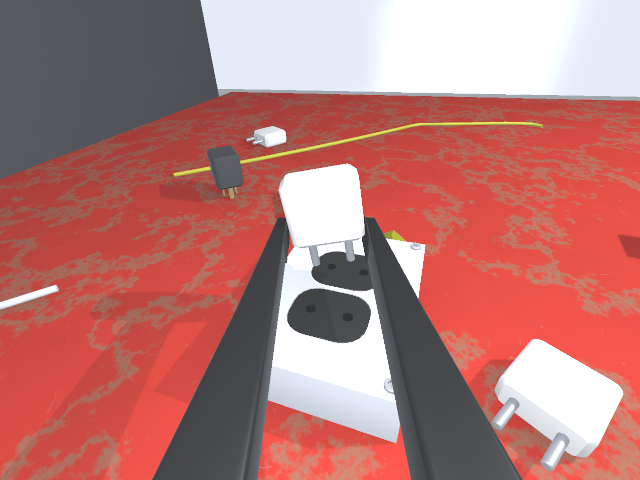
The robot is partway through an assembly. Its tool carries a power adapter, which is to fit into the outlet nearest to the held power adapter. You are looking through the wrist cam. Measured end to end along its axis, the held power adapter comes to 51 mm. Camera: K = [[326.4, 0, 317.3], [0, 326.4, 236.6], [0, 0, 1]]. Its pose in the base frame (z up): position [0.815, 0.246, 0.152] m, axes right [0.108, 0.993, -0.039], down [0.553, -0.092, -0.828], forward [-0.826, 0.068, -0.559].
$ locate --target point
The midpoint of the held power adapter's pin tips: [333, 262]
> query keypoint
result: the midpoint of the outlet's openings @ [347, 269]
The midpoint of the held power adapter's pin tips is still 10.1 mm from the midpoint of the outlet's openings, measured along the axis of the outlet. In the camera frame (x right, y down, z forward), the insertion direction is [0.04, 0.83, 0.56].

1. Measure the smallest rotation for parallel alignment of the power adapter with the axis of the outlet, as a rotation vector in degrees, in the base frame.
[-8, 3, 0]

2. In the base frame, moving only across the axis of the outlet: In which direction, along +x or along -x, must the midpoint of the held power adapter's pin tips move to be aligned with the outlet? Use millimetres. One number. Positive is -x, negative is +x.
4.6

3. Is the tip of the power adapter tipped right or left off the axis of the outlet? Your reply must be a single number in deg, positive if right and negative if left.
8

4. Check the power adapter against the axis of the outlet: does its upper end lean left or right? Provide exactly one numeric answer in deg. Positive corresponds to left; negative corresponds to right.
8

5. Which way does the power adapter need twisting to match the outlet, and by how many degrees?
Clockwise, 19°
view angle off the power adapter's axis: 54 deg

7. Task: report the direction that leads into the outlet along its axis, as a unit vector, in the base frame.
[0.00, 0.00, -1.00]

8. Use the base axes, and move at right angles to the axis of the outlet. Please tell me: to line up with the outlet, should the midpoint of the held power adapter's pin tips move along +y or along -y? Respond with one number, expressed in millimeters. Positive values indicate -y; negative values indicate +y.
-8.4
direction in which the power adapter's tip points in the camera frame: [0.17, 0.83, 0.52]

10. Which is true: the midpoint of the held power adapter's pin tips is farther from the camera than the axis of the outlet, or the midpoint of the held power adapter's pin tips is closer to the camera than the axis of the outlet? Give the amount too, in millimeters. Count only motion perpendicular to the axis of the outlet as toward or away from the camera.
closer, 6.0 mm
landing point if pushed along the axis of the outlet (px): [333, 276]

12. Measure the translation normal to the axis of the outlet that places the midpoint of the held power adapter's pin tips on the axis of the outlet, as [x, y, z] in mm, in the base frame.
[-4.6, 8.4, 0.0]
